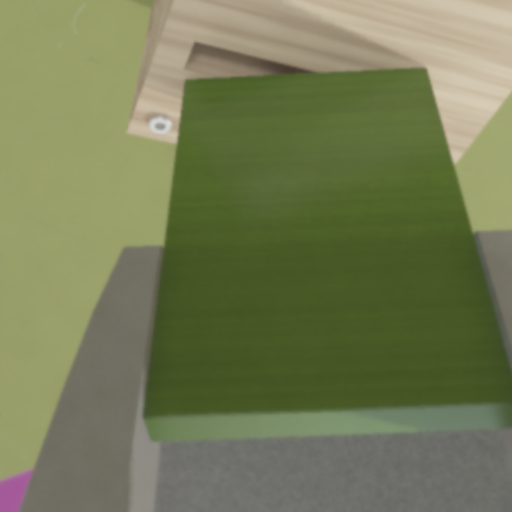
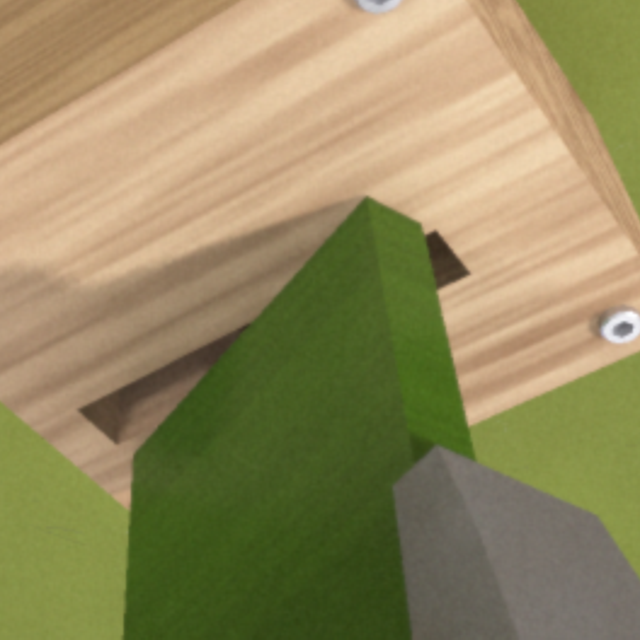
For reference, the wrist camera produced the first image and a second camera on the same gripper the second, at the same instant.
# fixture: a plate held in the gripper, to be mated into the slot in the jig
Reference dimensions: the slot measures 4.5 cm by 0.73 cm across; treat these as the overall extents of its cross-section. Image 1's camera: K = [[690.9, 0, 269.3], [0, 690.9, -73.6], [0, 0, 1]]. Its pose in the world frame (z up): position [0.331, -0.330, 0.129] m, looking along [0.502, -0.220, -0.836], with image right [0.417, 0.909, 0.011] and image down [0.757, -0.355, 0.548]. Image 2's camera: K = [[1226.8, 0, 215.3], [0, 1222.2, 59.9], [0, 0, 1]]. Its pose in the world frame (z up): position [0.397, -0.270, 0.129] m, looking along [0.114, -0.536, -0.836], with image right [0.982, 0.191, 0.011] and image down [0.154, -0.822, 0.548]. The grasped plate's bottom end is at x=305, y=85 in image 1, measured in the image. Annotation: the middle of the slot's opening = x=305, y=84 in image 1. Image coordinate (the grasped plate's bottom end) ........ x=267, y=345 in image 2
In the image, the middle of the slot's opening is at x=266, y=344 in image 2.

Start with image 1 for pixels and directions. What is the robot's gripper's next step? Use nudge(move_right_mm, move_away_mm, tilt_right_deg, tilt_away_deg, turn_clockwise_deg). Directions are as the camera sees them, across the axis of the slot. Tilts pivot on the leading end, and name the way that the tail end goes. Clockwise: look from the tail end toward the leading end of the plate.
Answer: nudge(-0.1, -0.1, 0, 0, 23)
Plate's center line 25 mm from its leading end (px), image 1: x=314, y=203
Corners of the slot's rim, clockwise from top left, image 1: x=194, y=41, x=422, y=98, x=406, y=123, x=183, y=69
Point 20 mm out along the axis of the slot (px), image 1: x=312, y=175
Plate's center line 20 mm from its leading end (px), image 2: x=277, y=507
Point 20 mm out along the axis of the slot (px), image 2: x=275, y=506
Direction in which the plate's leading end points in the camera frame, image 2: [-0.01, -0.55, 0.84]
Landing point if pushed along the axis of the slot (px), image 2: x=266, y=344
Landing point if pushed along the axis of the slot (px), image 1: x=305, y=84
